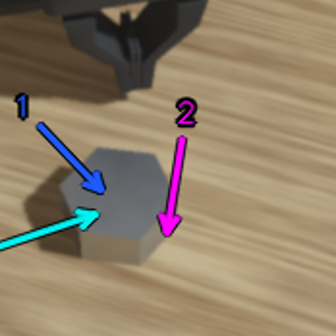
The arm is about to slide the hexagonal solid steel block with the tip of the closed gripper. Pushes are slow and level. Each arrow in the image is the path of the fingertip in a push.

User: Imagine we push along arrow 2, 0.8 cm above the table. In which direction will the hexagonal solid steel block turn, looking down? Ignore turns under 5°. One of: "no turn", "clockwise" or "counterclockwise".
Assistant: clockwise
